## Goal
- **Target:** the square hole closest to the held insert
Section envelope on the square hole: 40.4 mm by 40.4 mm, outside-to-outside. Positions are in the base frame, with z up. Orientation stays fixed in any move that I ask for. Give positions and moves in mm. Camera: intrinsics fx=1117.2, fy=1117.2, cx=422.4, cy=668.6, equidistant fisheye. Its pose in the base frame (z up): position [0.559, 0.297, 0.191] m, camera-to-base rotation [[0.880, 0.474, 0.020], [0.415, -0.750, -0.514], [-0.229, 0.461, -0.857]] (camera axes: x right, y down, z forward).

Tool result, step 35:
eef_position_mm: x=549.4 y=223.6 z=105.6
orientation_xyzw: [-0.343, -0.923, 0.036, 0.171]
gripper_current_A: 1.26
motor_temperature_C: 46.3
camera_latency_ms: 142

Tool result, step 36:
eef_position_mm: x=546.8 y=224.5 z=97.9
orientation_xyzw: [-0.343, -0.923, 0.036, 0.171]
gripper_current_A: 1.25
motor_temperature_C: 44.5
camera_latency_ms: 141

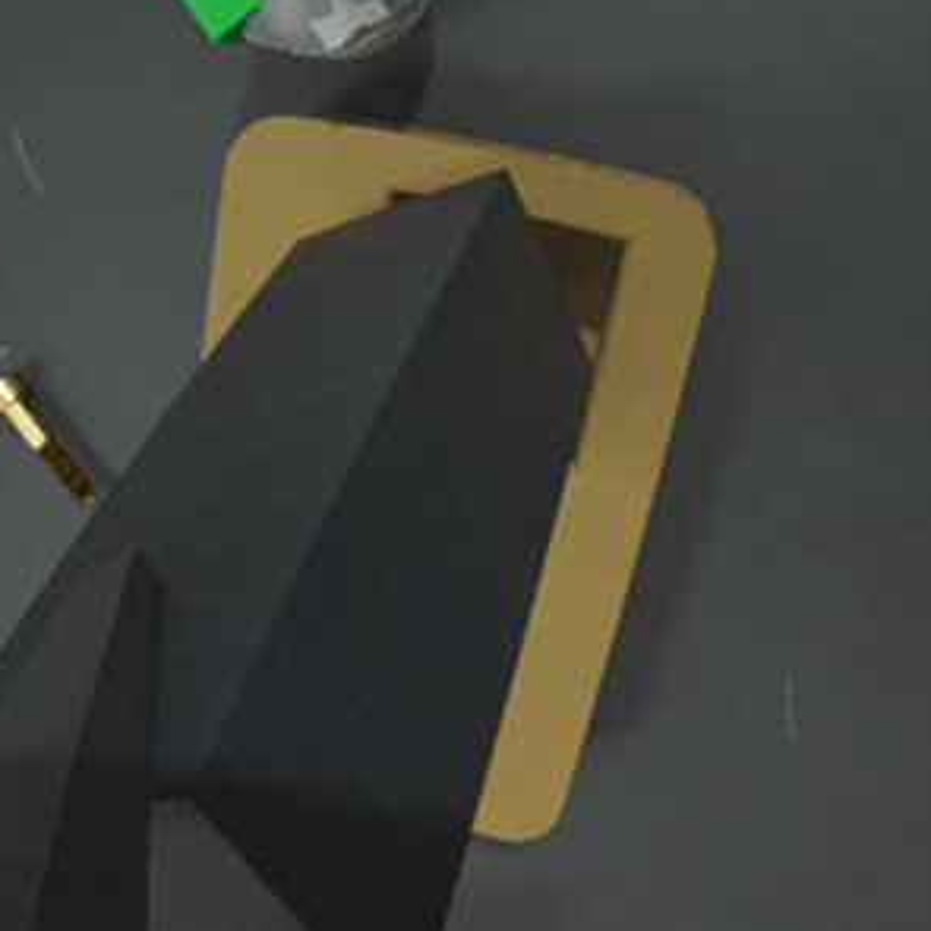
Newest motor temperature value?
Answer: 44.5 C

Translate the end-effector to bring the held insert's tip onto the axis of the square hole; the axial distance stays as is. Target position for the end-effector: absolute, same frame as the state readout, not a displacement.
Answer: x=553.7 y=221.2 z=97.9

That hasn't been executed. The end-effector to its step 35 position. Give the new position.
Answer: x=549.4 y=223.6 z=105.6
